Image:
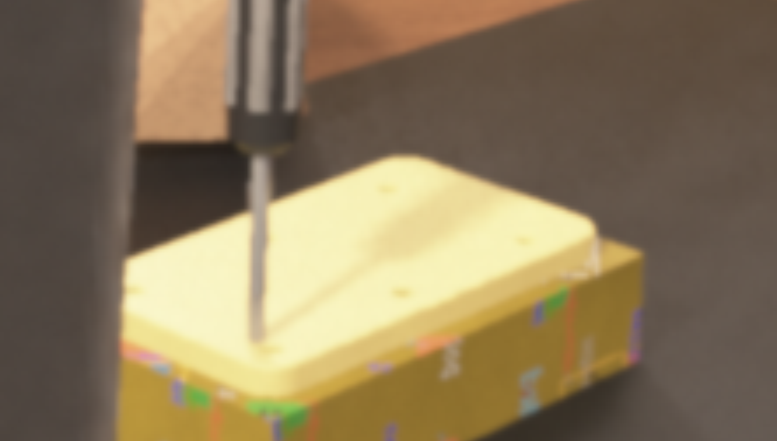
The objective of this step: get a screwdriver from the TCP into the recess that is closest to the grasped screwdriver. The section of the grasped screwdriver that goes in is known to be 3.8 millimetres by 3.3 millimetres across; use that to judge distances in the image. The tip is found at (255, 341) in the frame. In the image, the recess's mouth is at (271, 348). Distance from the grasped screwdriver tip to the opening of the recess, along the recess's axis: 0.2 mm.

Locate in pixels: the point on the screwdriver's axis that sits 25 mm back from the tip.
(259, 218)
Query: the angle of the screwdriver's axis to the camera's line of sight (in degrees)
67°
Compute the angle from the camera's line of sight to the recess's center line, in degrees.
65°
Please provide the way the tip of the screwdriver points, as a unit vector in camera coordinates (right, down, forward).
[-0.03, 0.98, 0.19]
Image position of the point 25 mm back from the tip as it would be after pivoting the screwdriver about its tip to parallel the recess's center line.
(257, 220)
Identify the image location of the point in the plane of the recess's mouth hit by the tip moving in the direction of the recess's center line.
(255, 342)
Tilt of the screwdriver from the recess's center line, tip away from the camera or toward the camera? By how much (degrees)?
toward, 2°
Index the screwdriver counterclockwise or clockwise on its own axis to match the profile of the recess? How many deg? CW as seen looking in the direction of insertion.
Hard to tell from this view: probably between 31° clockwise and 51° counterclockwise. A closer look or another angle would help.
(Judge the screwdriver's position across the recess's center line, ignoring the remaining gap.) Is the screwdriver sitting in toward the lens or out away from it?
out
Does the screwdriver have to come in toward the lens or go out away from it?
in
